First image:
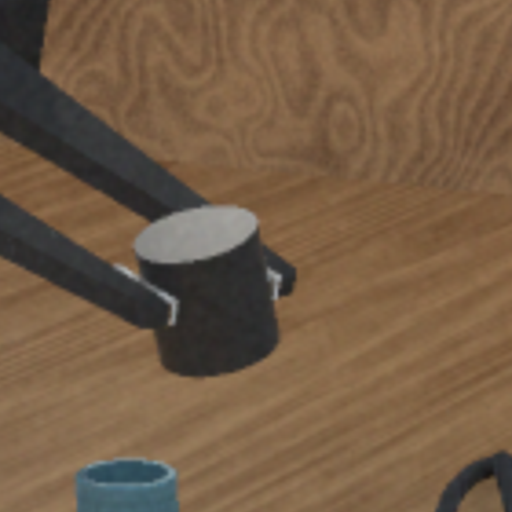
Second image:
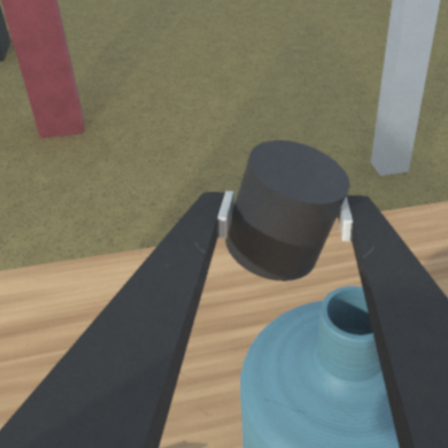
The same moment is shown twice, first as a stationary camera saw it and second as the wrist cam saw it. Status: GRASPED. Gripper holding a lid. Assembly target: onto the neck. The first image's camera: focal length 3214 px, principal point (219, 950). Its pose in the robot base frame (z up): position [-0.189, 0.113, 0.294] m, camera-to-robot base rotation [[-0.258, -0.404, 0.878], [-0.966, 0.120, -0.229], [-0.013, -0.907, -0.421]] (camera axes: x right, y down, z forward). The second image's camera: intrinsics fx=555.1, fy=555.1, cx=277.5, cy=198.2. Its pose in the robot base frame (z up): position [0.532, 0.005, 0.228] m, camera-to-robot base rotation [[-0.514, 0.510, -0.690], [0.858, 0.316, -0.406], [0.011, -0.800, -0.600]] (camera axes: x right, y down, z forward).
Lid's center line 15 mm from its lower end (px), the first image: (205, 281)
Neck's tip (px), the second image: (356, 311)
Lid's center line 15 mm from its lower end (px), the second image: (287, 203)
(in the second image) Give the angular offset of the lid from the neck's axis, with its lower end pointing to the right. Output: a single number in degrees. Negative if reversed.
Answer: -15
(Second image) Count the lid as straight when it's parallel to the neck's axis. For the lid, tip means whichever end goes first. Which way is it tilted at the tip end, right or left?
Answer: left
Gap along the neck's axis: 21.4 mm
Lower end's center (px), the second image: (271, 246)
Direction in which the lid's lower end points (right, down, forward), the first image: [0.20, 0.79, 0.58]
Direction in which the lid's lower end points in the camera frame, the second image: [-0.28, 0.77, 0.57]
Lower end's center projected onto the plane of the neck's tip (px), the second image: (270, 302)
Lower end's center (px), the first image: (220, 348)
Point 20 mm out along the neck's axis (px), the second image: (364, 259)
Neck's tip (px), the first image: (126, 472)
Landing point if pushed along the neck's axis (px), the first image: (221, 450)
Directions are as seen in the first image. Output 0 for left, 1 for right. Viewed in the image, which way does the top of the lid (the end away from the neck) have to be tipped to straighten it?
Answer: 1
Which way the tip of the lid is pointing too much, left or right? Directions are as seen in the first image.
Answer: It points too much to the right.
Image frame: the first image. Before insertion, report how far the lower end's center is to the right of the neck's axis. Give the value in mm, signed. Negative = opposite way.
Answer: 19.6
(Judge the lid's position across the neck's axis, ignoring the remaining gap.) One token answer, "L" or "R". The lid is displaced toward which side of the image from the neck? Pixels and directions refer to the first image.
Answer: R
